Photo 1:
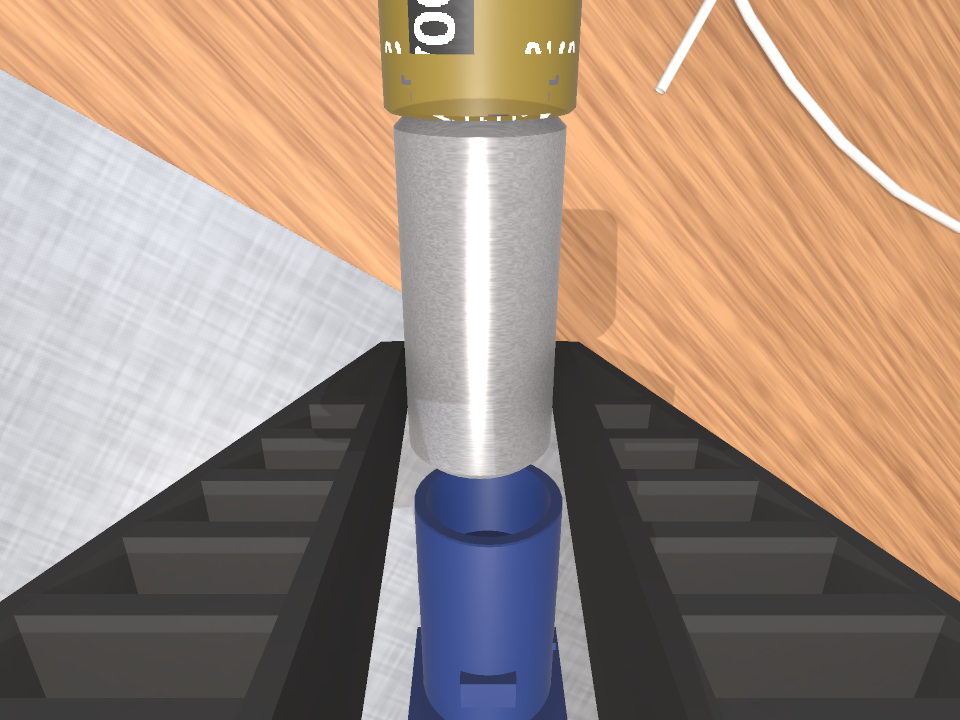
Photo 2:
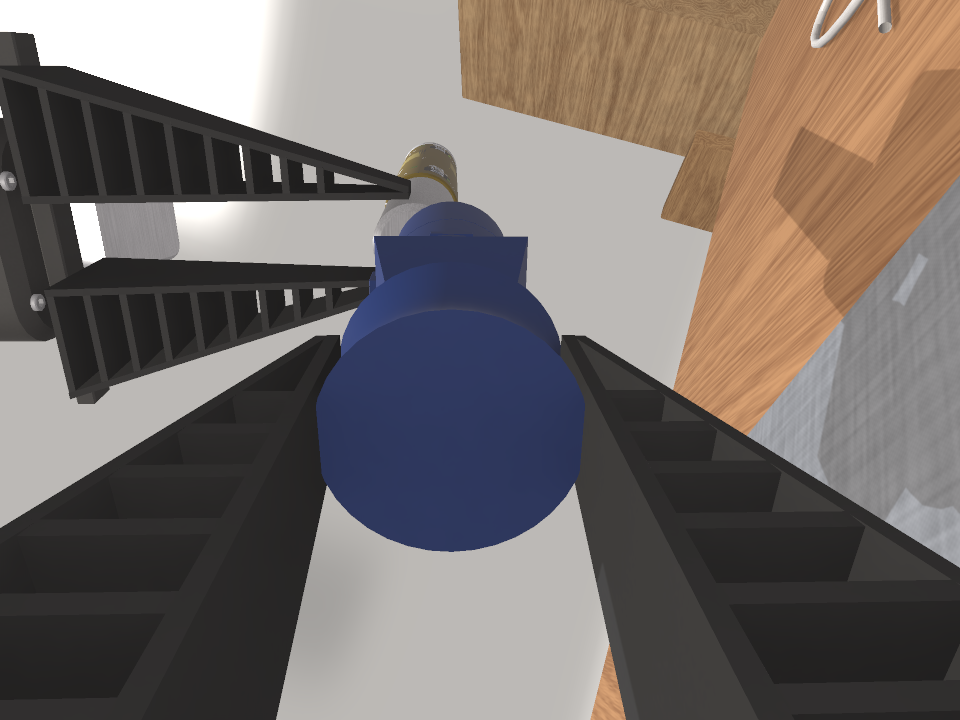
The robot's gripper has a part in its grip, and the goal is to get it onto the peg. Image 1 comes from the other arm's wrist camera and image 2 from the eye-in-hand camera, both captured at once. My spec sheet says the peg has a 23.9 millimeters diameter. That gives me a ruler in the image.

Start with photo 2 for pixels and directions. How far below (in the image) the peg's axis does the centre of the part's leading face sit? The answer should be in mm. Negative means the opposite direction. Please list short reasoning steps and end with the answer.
Leading end at [451, 258], peg at [414, 247]
Gap along the axis ≈ 18.6 mm
Pushed straight on, it lands at [451, 241]
Its miss has a component of 5.2 px toward the top of the picture
Scale that way ≈ 3.5 px/mm
Offset = 5.2 / 3.5 = 1.5 mm
Answer: -1.5
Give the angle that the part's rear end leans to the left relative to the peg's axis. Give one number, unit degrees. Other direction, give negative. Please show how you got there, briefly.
Leading end at [451, 258]
50 mm back along its center line: [451, 325]
If it were straight, that would be at [451, 325]
The difference has a component of 0.0 px to the left
At about 5.27 px/mm, that's 0.0 / 5.27 = 0.0 mm
Its rear end leans asin(0.0 / 50) = 0° that way
Answer: 0
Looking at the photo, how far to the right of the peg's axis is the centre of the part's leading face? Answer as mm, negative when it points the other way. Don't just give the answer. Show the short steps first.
Leading end at [451, 258], peg at [414, 247]
Gap along the axis ≈ 18.6 mm
Pushed straight on, it lands at [451, 241]
Its miss has a component of 37.2 px to the right
Scale that way ≈ 3.56 px/mm
Offset = 37.2 / 3.56 = 10.4 mm
Answer: +10.4
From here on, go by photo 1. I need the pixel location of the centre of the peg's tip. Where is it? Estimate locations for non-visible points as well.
[480, 444]
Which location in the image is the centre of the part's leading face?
[488, 496]
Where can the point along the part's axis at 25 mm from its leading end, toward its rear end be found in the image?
[487, 592]
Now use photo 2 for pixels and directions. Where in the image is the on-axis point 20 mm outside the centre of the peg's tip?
[410, 265]
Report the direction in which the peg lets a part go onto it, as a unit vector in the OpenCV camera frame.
[-0.04, -0.39, 0.92]
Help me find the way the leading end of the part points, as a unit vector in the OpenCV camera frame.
[-0.04, -0.39, 0.92]
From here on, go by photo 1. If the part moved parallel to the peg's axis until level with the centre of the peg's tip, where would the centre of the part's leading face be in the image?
[488, 413]
